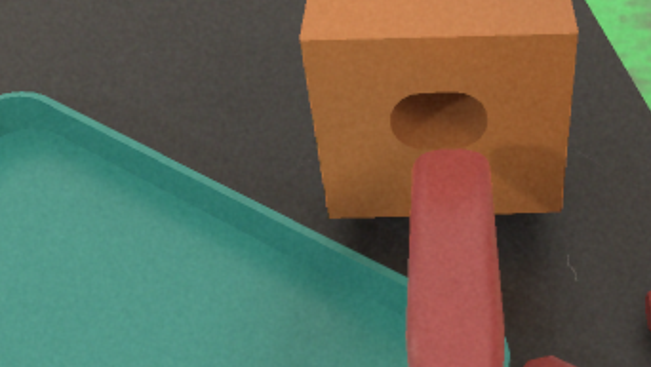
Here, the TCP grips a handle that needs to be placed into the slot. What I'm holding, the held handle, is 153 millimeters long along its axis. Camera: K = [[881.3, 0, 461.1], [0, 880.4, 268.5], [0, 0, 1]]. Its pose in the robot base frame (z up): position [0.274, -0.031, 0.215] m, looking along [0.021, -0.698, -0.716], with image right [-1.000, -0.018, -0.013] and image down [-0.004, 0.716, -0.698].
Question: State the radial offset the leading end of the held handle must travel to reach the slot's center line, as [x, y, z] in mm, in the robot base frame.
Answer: [2.6, 0.1, -4.9]
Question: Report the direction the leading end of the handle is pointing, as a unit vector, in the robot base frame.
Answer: [0.04, -0.99, -0.12]
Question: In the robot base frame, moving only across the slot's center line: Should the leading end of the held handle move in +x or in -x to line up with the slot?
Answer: +x
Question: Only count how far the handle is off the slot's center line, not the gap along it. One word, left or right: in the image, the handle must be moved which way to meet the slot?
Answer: left
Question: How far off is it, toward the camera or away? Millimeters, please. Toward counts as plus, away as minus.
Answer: +5.0 mm
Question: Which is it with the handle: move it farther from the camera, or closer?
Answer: Move it farther from the camera, 5.0 mm.
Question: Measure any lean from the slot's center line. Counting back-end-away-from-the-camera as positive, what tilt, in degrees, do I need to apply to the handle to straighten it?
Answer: 7 degrees
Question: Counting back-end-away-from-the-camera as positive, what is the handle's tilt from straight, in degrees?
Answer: -7 degrees
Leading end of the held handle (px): (451, 160)
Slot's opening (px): (438, 121)
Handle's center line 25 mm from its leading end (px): (452, 228)
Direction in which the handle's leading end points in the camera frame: [-0.02, -0.63, 0.78]
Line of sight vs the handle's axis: 32 deg
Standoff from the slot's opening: 21.2 mm
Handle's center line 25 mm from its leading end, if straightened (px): (453, 239)
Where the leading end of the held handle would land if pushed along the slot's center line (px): (449, 104)
